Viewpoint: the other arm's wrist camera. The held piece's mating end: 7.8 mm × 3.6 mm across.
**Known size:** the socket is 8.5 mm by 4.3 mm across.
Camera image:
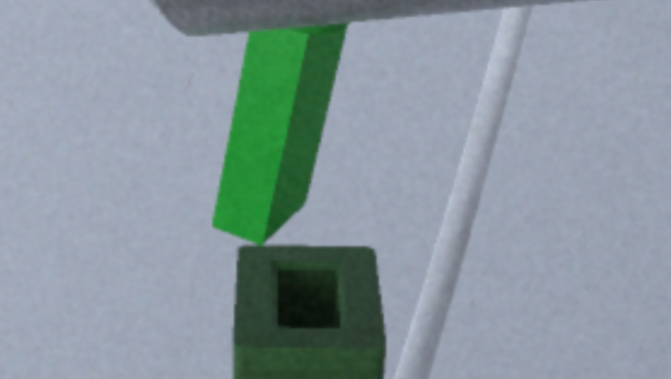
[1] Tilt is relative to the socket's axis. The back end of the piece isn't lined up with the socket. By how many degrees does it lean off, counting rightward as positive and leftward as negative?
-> +10.5°
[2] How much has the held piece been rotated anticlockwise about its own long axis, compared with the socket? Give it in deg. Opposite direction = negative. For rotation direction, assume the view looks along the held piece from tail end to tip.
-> -22.3
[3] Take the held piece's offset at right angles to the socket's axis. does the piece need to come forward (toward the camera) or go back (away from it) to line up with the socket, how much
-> back, 1.3 mm
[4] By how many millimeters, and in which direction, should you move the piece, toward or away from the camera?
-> 1.3 mm away from the camera
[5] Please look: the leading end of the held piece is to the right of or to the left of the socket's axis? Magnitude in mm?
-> Left, 3.4 mm
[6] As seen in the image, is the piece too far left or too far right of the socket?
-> Too far left
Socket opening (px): (308, 293)
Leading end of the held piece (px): (259, 216)
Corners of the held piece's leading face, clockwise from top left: (210, 228), (257, 188), (305, 205), (261, 247)
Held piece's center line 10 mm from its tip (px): (290, 73)
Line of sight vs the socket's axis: 60.5°
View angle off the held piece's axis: 64.0°
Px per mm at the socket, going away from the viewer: 7.1
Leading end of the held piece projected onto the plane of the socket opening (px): (258, 302)
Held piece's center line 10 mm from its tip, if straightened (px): (261, 69)
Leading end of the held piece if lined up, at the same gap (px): (310, 208)
